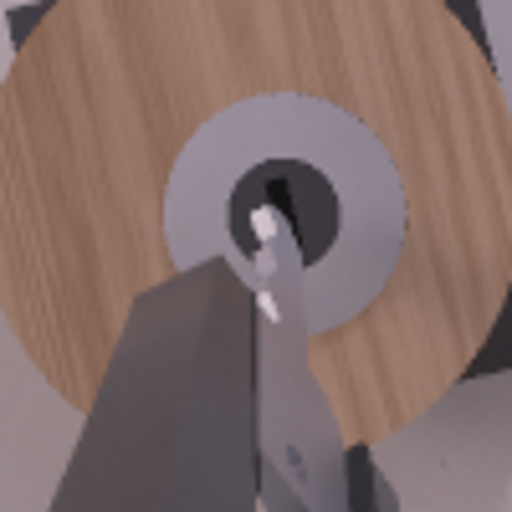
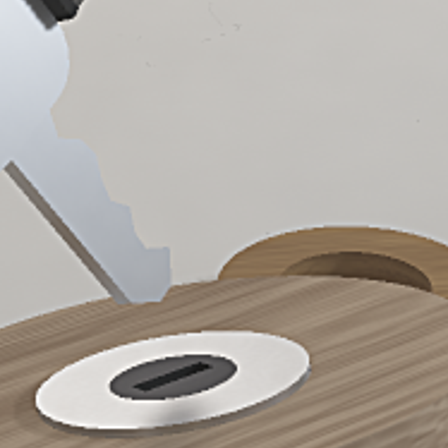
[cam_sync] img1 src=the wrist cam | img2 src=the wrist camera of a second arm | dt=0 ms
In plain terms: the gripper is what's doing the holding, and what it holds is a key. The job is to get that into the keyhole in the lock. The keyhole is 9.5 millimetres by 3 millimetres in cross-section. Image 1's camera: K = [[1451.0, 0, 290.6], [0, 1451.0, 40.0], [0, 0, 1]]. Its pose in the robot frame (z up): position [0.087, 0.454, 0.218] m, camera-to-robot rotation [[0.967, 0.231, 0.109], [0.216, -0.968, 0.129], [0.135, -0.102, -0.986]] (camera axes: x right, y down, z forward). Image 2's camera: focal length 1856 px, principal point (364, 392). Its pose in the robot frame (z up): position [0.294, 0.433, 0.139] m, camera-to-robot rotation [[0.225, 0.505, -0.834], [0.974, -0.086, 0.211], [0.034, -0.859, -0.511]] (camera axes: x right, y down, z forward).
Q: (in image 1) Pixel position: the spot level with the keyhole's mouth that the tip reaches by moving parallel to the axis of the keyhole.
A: (283, 215)
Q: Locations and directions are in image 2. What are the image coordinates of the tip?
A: (159, 293)
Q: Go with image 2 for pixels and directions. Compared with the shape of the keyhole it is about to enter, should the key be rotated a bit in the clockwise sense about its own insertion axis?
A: Yes
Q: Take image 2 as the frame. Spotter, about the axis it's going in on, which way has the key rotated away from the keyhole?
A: Counterclockwise
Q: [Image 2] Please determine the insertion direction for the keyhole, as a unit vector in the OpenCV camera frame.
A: [0.12, 0.93, 0.34]
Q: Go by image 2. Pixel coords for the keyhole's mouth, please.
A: (173, 376)
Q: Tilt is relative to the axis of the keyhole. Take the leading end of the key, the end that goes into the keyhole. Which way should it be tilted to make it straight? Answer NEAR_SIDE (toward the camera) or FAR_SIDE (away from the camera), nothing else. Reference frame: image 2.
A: NEAR_SIDE
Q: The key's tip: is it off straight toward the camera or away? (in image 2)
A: Away, by 16°.
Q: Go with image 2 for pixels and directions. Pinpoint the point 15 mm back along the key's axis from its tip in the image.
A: (80, 198)
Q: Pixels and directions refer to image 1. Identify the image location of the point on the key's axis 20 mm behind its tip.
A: (278, 324)
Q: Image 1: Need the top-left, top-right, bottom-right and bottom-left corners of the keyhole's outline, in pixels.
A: (263, 181), (286, 176), (304, 248), (281, 253)
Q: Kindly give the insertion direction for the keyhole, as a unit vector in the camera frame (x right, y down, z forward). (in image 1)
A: [0.10, 0.04, 0.99]
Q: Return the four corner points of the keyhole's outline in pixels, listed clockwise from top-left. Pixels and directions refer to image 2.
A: (131, 386), (199, 362), (214, 367), (145, 392)
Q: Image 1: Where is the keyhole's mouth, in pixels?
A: (283, 214)
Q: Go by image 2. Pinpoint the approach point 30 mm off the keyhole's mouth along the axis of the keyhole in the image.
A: (130, 119)
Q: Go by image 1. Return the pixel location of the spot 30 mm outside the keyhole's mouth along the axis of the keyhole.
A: (255, 235)
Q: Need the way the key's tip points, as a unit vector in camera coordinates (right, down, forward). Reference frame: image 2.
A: [0.50, 0.65, 0.57]
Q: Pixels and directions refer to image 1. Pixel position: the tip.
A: (275, 221)
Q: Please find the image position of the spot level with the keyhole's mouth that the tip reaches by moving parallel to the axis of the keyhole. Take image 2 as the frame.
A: (172, 377)
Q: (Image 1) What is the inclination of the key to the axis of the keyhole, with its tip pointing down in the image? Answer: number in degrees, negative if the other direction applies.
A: -30
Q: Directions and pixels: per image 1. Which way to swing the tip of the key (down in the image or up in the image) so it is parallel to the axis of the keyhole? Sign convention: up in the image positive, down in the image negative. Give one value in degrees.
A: -30
